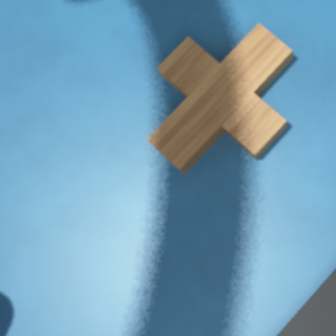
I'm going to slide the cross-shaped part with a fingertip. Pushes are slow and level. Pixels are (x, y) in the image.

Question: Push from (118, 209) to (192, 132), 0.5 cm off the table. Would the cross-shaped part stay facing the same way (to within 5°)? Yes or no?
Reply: Yes
